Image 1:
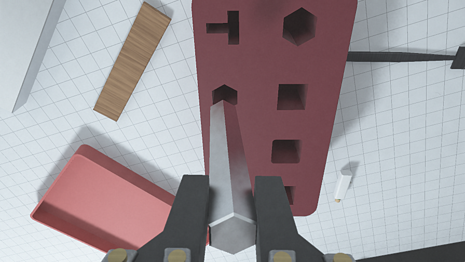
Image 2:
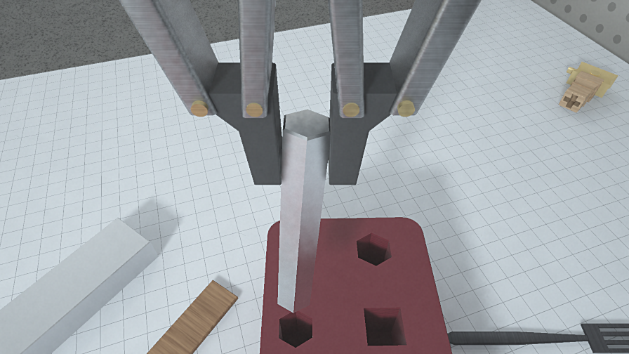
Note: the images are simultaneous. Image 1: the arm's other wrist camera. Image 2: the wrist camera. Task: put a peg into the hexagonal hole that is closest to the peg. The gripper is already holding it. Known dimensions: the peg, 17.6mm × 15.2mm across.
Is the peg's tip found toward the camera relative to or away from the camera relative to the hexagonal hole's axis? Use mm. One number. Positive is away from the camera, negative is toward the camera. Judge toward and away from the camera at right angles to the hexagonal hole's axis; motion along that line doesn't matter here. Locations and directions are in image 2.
3.9
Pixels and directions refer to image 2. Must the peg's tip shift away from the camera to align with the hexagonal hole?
no
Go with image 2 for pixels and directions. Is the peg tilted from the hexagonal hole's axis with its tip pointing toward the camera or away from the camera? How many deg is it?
toward, 7°
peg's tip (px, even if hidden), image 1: (222, 112)
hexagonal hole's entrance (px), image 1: (224, 97)
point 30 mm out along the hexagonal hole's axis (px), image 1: (222, 119)
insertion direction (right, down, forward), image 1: [0.02, -0.54, 0.84]
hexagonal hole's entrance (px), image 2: (295, 328)
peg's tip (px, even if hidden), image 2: (293, 297)
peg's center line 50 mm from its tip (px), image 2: (299, 228)
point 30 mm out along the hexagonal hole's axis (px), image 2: (293, 304)
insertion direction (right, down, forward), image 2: [0.00, 0.66, 0.75]
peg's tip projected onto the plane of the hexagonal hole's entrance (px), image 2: (296, 320)
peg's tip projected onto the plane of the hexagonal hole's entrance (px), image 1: (224, 92)
